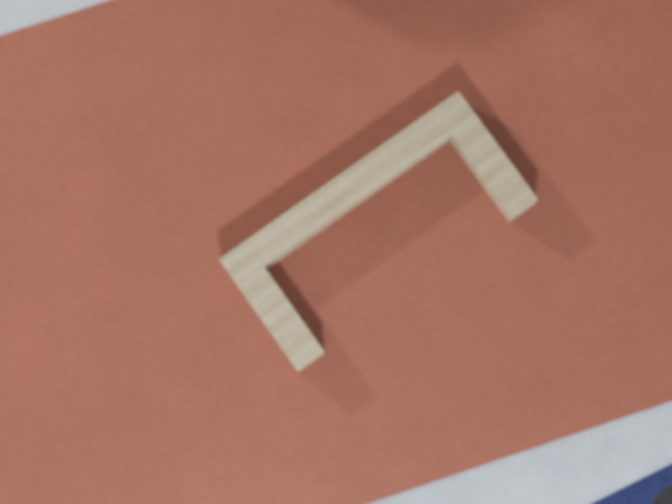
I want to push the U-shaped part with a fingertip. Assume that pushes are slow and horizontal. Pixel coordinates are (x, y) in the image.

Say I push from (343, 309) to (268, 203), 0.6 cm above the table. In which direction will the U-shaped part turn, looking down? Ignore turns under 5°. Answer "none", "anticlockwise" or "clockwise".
clockwise
